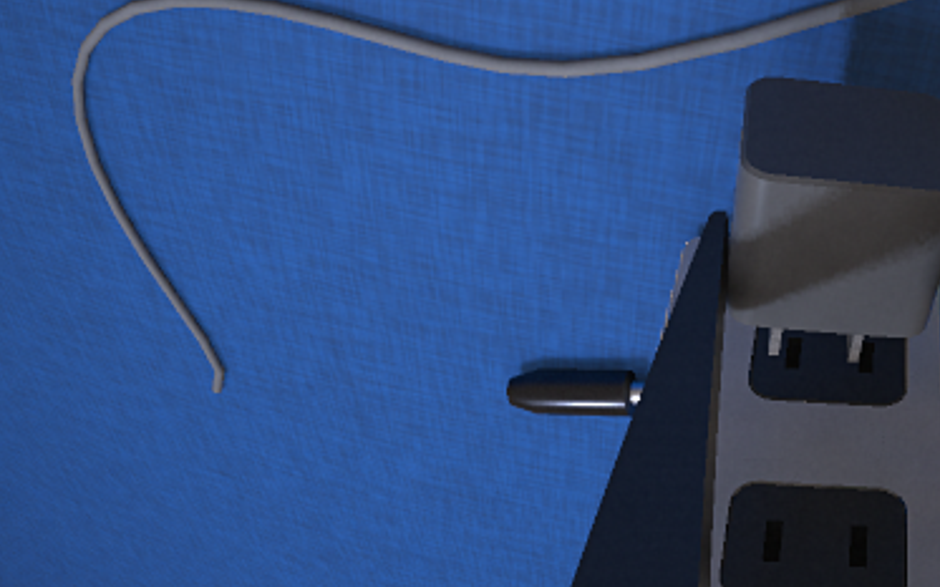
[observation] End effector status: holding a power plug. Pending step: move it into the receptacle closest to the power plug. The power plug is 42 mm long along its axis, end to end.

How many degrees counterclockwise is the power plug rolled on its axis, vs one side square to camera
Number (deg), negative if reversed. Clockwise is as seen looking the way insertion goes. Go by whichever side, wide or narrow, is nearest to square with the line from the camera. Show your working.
Across its leading end, its midline runs from (768, 342) to (856, 349)
Square to the camera, that would run from (769, 337) to (856, 353)
So it's rolled about 9° counterclockwise
Answer: +9
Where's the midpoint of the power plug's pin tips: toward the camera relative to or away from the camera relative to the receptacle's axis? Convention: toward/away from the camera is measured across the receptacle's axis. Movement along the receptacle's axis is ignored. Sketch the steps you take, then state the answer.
Leading end at (812, 345), receptacle at (829, 355)
Gap along the axis ≈ 10.2 mm
Pushed straight in, it lands at (812, 386)
Its miss has a component of 31.4 px toward the camera
Scale that way ≈ 4.37 px/mm
Offset = 31.4 / 4.37 = 7.2 mm
Answer: toward
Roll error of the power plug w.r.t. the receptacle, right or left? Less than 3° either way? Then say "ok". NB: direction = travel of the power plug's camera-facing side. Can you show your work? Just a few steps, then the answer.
Across its leading end, its midline runs from (768, 342) to (856, 349)
Matched to the receptacle, that would run from (769, 339) to (856, 351)
So it's rolled about 5° right
Answer: right
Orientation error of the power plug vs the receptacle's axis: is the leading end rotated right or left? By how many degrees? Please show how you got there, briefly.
Leading end at (812, 345)
30 mm back along its center line: (839, 200)
If it were straight, that would be at (814, 201)
The difference has a component of 25.2 px right
At about 7.07 px/mm, that's 25.2 / 7.07 = 3.6 mm
Its rear end leans asin(3.6 / 30) = 7° that way, so its leading end points left
Answer: left, 7°
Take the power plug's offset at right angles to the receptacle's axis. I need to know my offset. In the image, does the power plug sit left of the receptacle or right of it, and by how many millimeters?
Left of it, 2.9 mm
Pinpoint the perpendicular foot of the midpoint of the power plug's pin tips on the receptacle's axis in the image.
(831, 314)
